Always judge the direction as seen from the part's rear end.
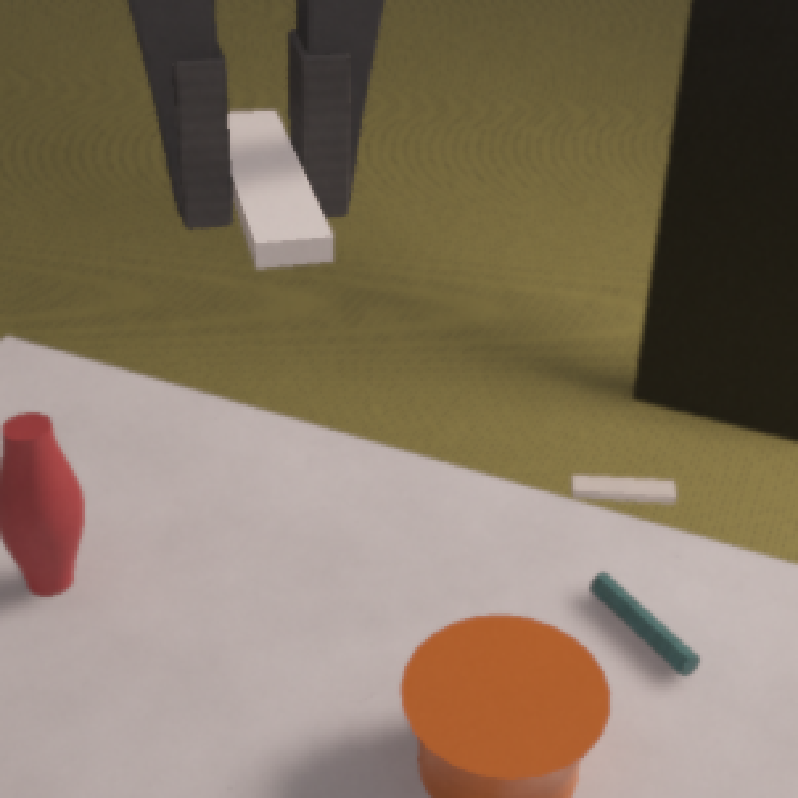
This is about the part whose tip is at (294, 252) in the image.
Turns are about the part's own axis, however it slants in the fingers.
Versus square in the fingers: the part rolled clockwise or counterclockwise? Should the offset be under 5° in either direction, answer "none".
none
